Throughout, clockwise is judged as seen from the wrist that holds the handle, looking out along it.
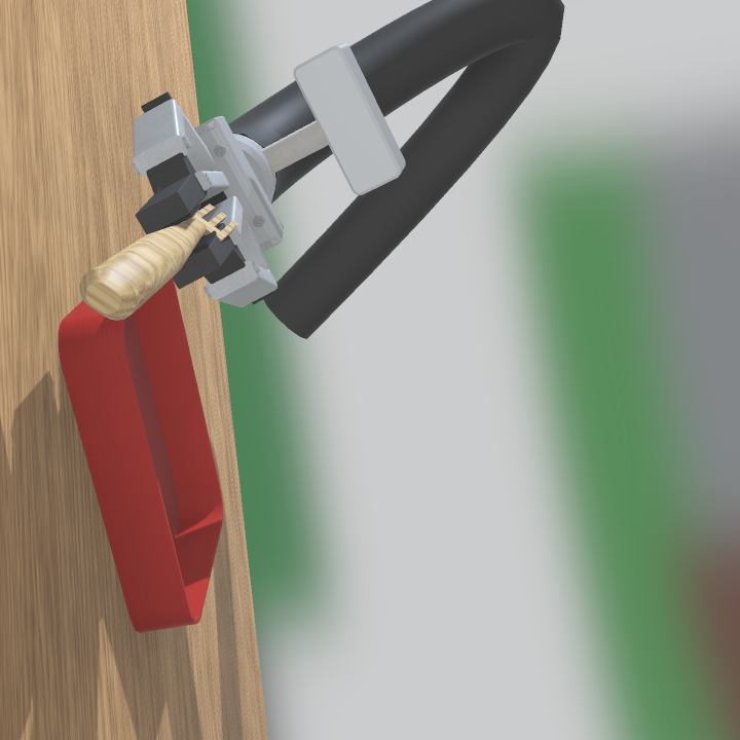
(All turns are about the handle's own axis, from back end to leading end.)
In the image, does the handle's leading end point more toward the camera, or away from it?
toward
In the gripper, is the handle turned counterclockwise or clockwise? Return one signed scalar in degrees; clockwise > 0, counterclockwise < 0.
28
